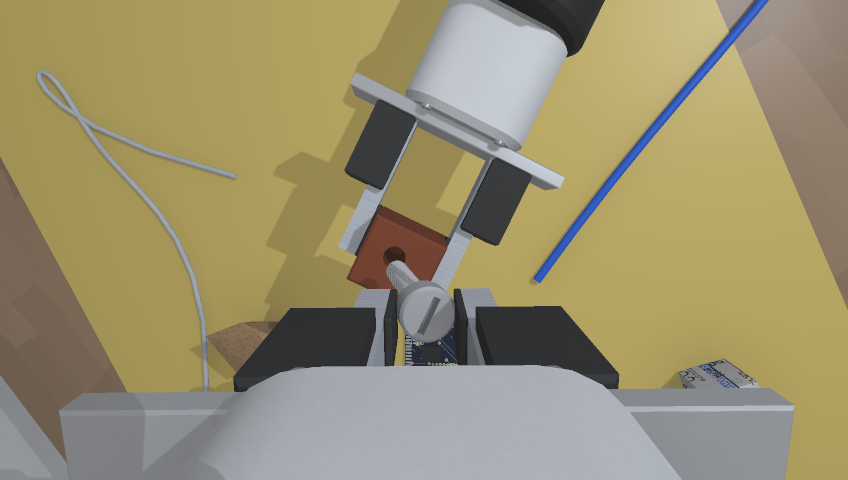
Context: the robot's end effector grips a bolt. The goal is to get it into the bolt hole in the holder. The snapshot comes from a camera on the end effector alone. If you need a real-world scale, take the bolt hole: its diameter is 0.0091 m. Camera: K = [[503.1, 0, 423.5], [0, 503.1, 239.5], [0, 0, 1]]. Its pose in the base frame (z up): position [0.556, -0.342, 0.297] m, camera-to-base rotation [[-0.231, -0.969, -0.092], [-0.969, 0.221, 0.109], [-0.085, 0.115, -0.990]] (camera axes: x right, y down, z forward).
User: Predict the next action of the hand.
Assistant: Tilt the bolt's tail end 12° to the left, pivoting on its tip. Move the bolt 2.0 mm to the left and 1.2 mm toward the top of the picture. Then guide it straight in.

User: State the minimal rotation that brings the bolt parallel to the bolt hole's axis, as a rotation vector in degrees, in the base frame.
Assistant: [-12, 3, -1]

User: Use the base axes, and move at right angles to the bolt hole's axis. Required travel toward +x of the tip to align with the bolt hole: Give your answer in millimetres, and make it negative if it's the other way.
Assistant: 1.6

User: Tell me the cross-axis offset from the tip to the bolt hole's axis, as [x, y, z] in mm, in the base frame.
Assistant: [1.6, 1.6, 0.2]
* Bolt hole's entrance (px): (394, 257)
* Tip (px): (396, 270)
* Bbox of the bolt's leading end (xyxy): [386, 260, 407, 281]
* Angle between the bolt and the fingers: 12°
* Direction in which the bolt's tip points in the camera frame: [-0.21, -0.16, 0.97]
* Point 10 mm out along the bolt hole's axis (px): (392, 262)

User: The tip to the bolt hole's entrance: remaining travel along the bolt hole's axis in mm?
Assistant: Can't tell exactly from nearly end-on: probably 5 to 26 mm. A side view would help.
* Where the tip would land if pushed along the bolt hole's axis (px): (399, 260)
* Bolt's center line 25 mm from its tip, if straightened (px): (392, 288)
